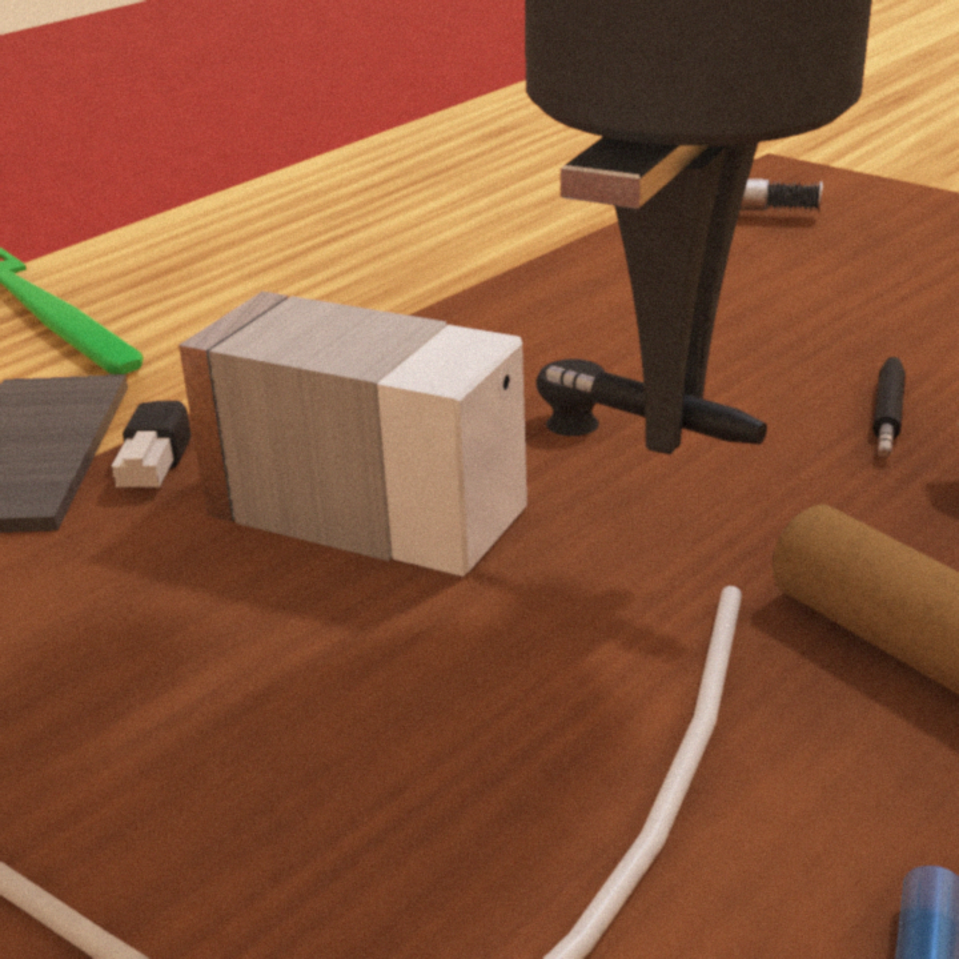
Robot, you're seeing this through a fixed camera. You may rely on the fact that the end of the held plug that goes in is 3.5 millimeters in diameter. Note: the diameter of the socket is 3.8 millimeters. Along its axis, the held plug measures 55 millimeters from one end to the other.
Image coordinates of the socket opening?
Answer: (506, 382)
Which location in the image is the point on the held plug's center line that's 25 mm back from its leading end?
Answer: (640, 398)
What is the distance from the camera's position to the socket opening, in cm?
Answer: 33.1 cm
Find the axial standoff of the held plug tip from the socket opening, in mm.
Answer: 9.6
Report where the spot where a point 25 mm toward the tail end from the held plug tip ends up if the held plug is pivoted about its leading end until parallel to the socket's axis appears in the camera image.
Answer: (650, 390)
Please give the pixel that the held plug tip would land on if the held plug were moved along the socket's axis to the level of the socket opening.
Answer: (512, 366)
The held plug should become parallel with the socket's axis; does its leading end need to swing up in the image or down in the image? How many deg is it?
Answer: 5° down
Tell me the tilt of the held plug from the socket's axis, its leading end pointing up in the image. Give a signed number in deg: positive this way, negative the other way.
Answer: 5
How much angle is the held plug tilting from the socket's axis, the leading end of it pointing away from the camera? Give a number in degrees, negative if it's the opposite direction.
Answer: 10
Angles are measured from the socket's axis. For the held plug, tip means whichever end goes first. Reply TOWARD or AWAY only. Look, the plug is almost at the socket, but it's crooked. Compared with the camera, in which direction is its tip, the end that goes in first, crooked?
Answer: AWAY
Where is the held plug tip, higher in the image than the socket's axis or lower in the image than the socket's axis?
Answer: Higher
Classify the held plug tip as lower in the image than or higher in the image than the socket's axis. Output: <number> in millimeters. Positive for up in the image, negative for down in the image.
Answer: 4.0
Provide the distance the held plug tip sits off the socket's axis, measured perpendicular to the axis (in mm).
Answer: 4.4
